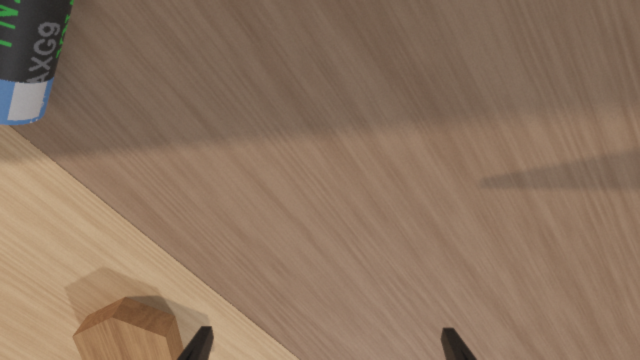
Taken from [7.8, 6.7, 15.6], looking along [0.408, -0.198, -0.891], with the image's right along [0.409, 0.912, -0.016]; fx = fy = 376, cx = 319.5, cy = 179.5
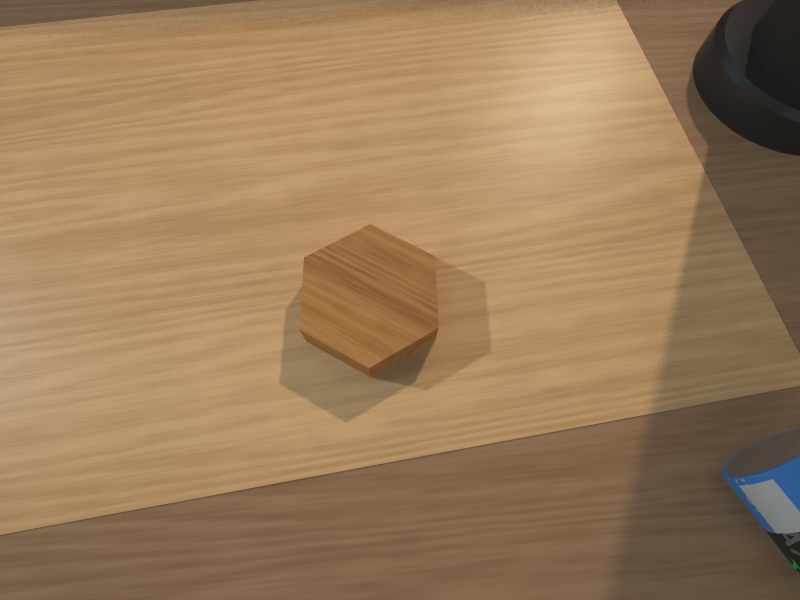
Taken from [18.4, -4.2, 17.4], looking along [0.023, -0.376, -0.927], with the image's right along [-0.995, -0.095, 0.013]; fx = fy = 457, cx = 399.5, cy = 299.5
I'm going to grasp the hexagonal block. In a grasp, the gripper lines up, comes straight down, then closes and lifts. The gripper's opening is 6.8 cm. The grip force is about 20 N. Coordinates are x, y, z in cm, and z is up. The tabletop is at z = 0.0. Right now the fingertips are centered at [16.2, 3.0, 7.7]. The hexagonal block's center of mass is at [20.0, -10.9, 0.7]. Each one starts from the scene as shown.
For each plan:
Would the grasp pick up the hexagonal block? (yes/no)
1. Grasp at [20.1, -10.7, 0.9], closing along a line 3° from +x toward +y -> yes
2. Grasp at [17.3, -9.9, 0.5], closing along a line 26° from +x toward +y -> no
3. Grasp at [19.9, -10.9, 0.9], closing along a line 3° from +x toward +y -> yes
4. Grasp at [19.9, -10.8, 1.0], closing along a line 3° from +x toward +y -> yes
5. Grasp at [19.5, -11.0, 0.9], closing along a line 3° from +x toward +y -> yes
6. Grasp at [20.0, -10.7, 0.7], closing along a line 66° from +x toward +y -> yes
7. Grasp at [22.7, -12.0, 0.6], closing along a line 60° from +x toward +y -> no
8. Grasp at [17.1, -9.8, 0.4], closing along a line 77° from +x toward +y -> no
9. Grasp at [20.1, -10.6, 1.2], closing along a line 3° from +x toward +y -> yes
